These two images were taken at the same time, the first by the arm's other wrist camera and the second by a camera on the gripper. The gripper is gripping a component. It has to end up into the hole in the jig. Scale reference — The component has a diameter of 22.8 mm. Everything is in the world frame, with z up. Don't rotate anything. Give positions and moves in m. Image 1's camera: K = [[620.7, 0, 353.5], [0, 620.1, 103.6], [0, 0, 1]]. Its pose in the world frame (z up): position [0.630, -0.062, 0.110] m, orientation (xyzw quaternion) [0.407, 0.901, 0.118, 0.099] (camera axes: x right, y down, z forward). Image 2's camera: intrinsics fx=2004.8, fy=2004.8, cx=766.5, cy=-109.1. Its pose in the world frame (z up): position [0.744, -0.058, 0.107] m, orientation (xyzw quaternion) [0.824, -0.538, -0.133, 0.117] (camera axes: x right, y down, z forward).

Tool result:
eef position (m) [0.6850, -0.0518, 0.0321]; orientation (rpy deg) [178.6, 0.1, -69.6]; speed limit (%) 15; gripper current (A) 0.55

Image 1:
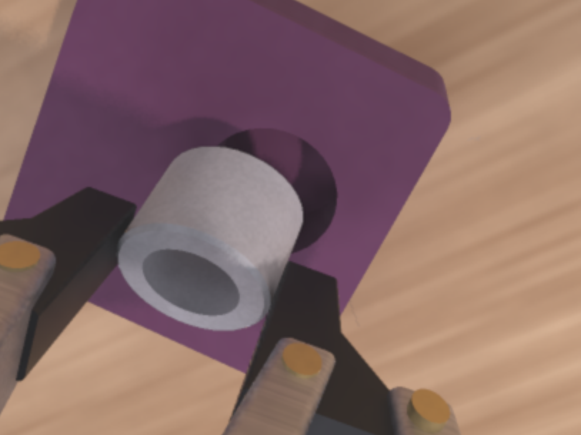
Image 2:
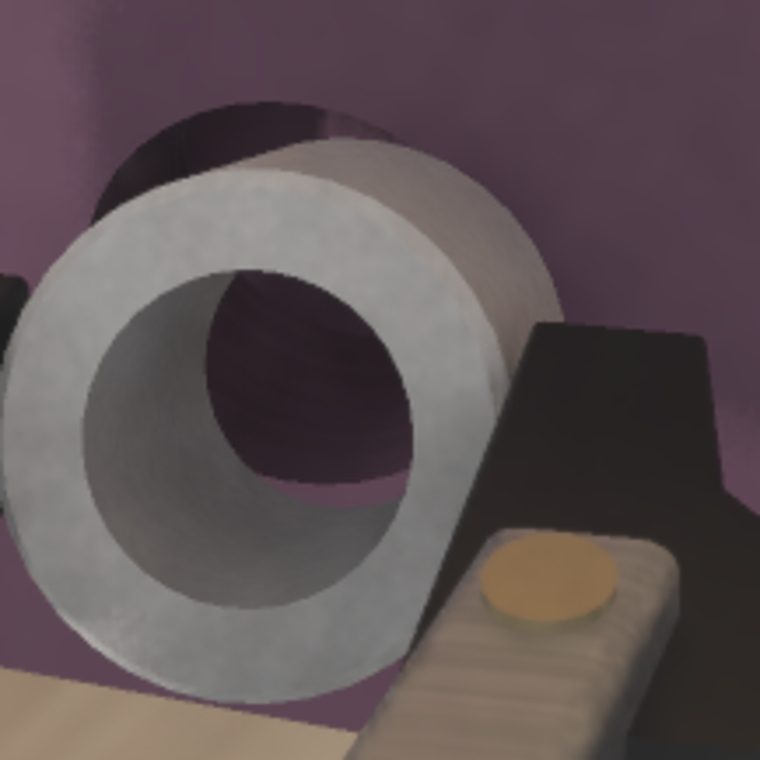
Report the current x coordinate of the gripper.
0.6850 m
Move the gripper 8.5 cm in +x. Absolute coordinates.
[0.7700, -0.0518, 0.0321]
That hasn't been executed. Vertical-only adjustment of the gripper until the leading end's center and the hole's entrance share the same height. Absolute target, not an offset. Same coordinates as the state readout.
[0.6850, -0.0518, 0.0263]
